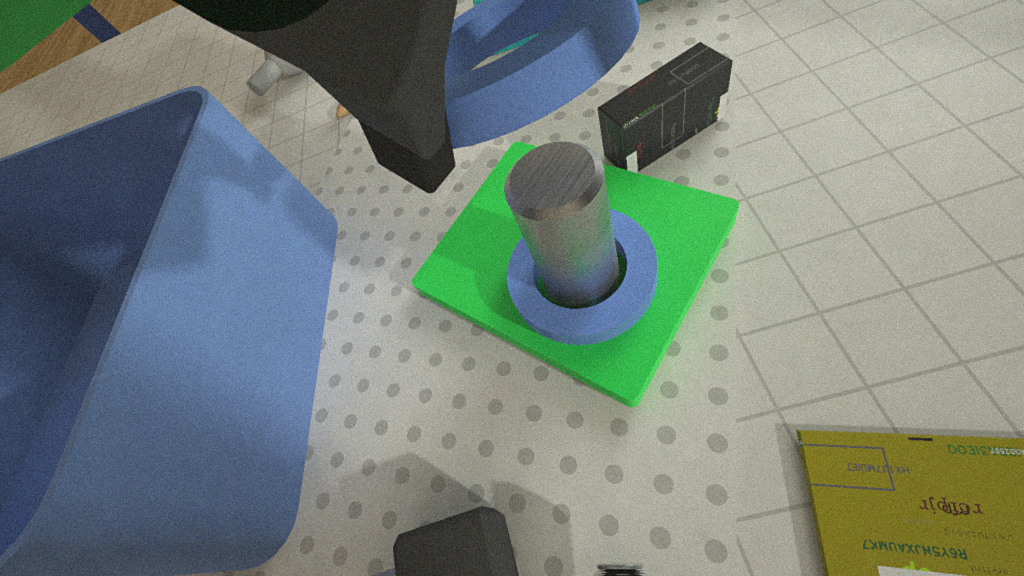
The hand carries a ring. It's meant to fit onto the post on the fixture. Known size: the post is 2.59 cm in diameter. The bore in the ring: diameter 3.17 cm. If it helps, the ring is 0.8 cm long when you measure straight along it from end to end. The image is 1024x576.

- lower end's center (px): (512, 71)
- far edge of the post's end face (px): (541, 145)
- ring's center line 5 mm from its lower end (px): (502, 47)
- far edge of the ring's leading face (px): (504, 34)
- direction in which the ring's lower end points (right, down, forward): [0.42, 0.63, 0.66]
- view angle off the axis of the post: 44°
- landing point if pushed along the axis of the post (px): (543, 170)

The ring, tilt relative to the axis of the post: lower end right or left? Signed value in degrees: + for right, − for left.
6

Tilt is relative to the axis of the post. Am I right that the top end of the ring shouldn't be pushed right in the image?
No

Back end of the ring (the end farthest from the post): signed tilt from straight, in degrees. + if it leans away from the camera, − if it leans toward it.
15°

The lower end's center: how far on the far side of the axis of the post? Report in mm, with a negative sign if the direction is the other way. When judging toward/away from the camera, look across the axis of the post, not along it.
2.1

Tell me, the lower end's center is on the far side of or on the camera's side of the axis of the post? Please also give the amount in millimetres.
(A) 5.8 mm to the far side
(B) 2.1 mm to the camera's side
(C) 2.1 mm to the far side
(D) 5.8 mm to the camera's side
C
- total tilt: 16°
